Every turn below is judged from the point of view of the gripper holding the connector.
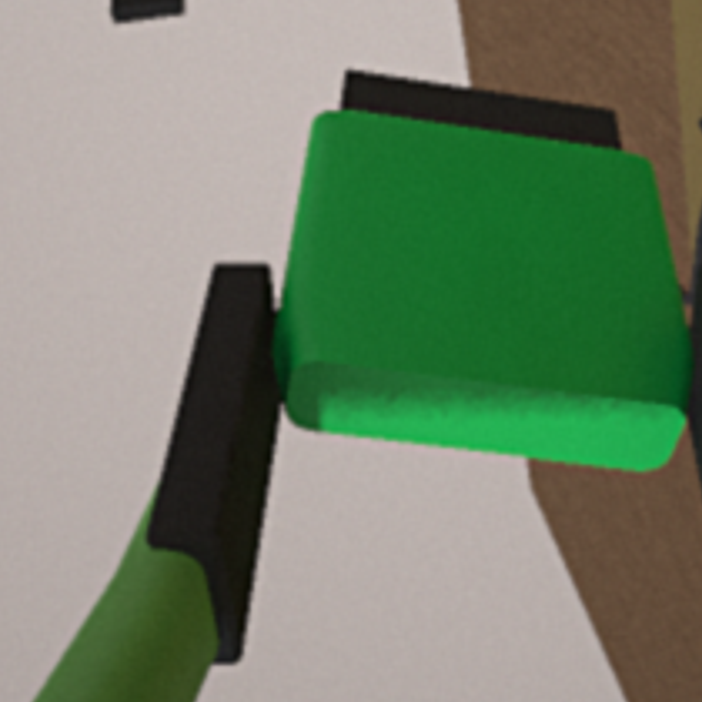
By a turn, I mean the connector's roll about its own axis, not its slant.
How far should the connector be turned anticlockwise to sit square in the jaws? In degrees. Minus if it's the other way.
10.7

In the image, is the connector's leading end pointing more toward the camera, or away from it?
away

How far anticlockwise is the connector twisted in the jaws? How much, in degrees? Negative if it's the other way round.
-10.7
